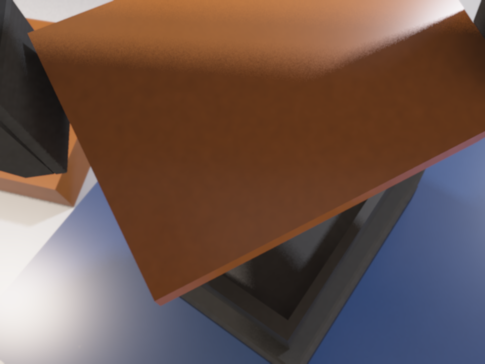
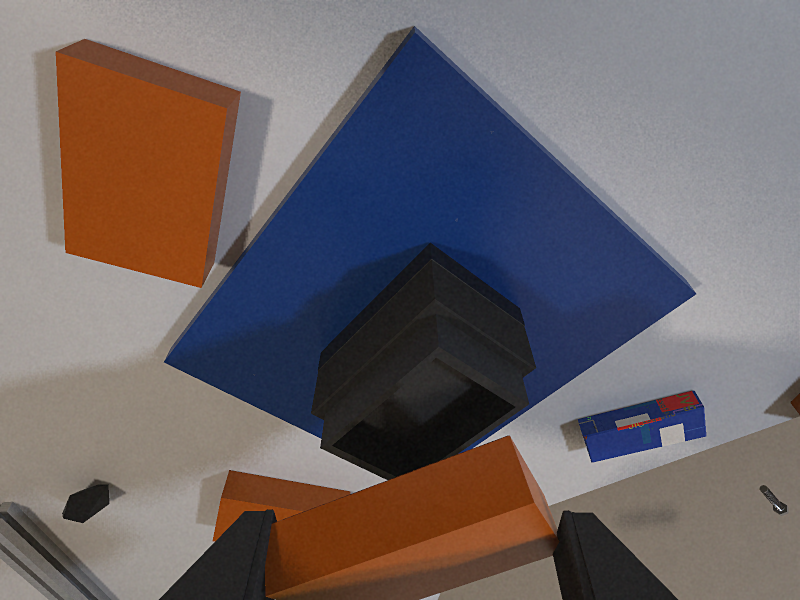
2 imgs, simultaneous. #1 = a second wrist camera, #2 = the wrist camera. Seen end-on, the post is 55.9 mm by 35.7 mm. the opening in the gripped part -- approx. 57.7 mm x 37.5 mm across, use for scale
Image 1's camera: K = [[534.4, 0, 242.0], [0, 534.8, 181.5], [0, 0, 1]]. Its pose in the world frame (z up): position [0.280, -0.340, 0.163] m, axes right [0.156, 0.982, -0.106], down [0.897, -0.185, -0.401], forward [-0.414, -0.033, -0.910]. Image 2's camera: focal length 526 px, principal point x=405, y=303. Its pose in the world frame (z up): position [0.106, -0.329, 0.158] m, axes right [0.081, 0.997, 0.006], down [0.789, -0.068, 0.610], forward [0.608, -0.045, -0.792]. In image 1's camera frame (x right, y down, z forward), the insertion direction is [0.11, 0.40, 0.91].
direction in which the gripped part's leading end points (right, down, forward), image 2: [-0.19, -0.72, 0.67]
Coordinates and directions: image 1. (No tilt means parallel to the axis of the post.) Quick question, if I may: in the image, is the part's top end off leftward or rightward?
It is off 11.1° rightward.
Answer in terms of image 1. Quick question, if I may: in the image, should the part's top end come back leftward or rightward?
It should come back 11.1° leftward.
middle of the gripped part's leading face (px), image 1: x=271, y=112
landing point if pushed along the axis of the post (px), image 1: x=278, y=178
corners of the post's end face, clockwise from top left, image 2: x=320, y=448, x=438, y=346, x=529, y=404, x=406, y=489
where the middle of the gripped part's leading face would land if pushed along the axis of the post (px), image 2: x=412, y=422
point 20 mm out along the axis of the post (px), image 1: x=287, y=143
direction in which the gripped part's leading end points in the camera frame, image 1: [-0.10, 0.26, 0.96]
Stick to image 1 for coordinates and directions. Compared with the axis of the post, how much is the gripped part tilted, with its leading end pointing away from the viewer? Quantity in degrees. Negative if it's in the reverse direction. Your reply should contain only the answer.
9.2
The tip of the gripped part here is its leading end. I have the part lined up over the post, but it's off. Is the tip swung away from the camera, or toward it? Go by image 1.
Away from the camera.
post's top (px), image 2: x=420, y=427
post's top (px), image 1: x=290, y=185
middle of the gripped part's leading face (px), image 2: x=414, y=508
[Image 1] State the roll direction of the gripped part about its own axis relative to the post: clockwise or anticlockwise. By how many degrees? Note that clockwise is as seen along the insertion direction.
clockwise, 27.0 deg
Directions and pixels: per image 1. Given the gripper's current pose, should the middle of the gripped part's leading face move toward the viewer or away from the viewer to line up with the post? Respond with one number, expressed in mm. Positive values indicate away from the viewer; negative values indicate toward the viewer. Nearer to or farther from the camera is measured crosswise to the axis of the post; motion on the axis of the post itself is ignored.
-2
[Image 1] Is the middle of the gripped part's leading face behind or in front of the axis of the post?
behind
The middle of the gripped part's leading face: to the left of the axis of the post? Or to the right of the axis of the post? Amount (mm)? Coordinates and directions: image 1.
left, 2 mm
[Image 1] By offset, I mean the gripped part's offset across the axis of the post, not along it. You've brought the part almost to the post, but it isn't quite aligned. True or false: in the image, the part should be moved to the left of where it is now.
False
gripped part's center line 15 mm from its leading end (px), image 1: x=285, y=73
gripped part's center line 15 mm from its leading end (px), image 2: x=427, y=569
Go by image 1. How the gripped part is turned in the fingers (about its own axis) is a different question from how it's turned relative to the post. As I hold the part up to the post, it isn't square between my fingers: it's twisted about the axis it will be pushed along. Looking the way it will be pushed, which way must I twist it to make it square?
Clockwise
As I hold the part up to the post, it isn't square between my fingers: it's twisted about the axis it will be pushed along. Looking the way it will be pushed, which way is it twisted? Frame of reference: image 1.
Counterclockwise
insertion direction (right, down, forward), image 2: [-0.01, -0.61, 0.79]
